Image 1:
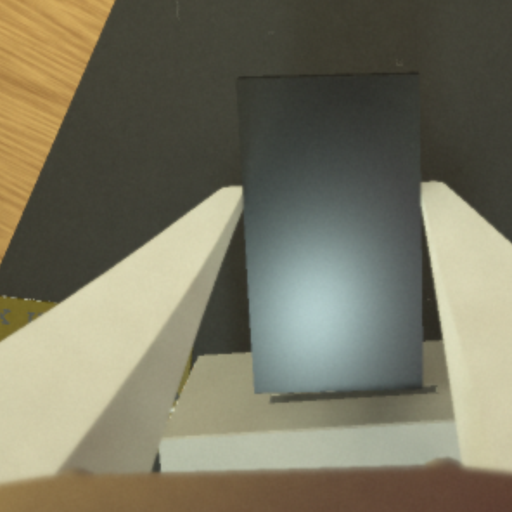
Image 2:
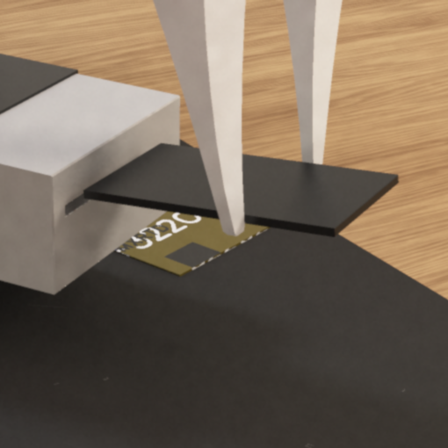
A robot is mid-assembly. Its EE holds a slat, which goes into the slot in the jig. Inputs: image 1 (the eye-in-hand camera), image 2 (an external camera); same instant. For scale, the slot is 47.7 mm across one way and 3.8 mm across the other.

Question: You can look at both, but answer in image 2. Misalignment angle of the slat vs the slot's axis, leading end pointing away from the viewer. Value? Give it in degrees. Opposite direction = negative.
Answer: +5
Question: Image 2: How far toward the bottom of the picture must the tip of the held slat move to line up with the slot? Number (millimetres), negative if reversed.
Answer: +6.3
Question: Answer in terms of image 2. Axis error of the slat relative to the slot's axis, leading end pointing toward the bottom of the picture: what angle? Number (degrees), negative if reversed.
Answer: +4
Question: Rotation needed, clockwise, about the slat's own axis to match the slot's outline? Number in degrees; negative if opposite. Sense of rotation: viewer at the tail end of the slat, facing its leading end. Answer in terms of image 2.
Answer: 0
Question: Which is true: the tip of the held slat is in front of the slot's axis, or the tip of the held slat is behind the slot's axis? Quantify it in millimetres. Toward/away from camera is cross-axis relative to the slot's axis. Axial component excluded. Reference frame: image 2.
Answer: behind, 0.9 mm
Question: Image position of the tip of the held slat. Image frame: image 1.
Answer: [339, 388]
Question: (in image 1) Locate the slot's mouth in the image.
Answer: [353, 393]
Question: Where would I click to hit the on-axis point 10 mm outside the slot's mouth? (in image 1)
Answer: [351, 360]
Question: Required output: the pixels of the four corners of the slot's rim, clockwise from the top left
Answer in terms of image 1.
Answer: [271, 394], [435, 384], [437, 392], [269, 402]
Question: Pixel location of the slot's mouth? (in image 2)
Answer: [104, 184]
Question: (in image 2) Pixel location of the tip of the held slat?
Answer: [123, 169]
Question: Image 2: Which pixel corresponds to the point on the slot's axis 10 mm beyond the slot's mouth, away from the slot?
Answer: [131, 191]
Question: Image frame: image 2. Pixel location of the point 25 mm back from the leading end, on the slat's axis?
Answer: [188, 179]
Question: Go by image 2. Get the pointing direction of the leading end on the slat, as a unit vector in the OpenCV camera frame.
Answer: [-0.90, -0.15, 0.41]
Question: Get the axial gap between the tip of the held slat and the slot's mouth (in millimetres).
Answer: 5.0 mm
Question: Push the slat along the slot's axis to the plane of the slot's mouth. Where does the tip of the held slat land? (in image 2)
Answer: [110, 166]
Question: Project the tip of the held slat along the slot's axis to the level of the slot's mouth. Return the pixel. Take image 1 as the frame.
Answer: [340, 405]
